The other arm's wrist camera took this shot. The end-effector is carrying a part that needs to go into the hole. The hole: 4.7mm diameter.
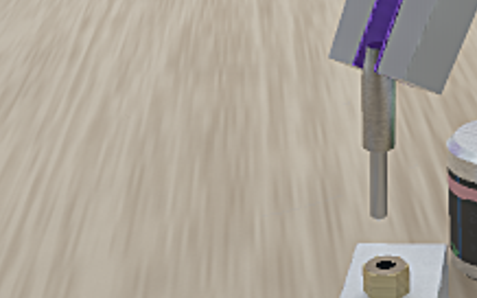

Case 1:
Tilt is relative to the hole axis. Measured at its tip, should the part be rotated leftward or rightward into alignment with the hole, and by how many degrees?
Rightward, 2.8°
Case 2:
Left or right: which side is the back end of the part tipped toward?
Right
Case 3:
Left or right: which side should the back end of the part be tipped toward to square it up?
Left
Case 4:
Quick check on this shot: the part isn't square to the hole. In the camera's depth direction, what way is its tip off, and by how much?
Away from the camera, 4.0°
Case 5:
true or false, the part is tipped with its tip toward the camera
false
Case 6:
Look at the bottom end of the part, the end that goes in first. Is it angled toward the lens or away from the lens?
away
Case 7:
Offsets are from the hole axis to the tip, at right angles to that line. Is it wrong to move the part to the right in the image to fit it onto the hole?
No
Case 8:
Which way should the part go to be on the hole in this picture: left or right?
right
